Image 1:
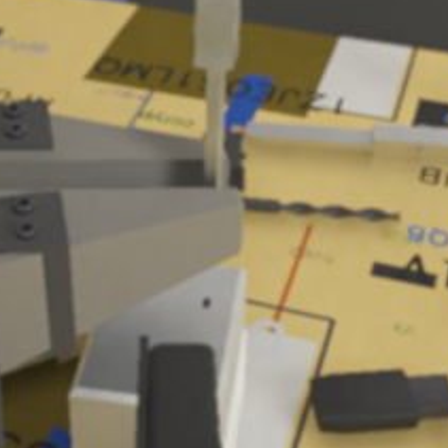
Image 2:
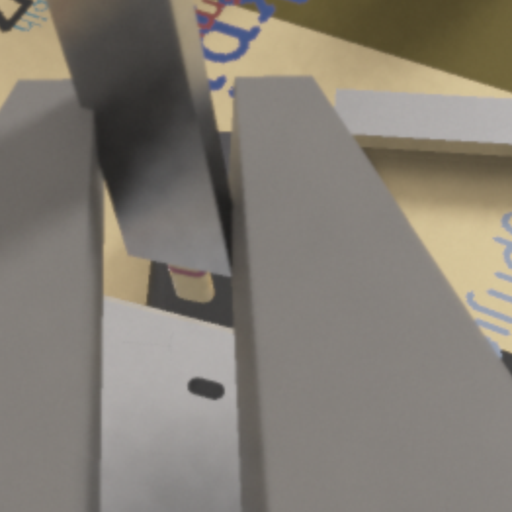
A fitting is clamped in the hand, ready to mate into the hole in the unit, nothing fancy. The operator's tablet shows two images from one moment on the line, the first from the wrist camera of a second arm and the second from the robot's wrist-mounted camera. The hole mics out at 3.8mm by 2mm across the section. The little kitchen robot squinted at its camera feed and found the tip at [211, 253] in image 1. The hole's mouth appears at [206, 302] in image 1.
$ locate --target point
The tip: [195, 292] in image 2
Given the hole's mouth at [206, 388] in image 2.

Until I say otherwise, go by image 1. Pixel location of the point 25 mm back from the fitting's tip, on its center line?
[213, 161]
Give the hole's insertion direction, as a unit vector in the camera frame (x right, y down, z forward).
[0.00, 0.87, 0.49]
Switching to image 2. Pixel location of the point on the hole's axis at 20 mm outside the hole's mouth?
[197, 269]
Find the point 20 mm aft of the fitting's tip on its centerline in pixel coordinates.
[154, 137]
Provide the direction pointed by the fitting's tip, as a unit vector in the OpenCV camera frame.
[0.18, 0.61, 0.78]
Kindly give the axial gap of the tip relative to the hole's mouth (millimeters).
15
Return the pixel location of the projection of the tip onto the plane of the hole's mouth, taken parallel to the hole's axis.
[201, 378]
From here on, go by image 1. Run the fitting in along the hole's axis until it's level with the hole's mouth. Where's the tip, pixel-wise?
[210, 301]
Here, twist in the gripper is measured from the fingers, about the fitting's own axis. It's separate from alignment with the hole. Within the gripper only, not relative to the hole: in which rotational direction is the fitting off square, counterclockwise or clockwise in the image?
Clockwise
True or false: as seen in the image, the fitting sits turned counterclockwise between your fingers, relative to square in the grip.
False
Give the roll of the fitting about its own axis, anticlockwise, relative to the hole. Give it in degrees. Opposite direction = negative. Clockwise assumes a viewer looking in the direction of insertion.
-1.4
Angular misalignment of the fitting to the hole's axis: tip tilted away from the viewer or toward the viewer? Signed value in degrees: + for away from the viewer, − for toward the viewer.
-6.5
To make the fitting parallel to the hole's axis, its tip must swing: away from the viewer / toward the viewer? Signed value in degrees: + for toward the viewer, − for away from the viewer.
-6.5
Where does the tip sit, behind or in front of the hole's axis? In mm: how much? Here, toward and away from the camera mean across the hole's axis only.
1 mm behind
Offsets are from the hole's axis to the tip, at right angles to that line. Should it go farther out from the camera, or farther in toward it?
Farther in toward the camera, 1 mm.
